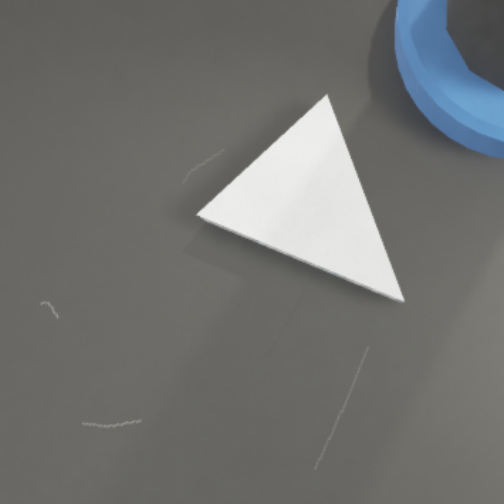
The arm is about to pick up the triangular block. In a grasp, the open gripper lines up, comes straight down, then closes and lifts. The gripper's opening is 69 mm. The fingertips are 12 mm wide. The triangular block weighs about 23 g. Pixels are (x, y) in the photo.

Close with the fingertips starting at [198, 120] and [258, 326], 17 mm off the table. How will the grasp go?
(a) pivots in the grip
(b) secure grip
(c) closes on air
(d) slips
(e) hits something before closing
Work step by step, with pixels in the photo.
Way in: clear.
Between the pads: nothing. They close 4 mm short of it.
Answer: c
